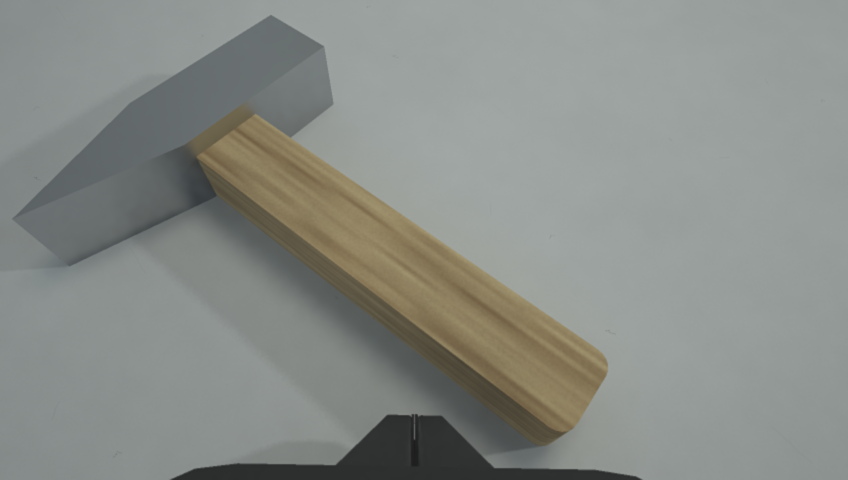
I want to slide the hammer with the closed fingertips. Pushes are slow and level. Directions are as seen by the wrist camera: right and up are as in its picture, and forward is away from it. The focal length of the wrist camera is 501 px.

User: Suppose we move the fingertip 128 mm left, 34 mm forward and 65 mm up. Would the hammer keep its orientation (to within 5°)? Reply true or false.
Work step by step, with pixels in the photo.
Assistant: The push goes from (414, 427) to (52, 208).
In the photo, it goes mostly left.
The center of mass is at (226, 133). Projected to the push's height, it's at (228, 137).
The push's line passes below the center of mass.
Pushing left, below the center of mass, turns it clockwise.
Answer: false
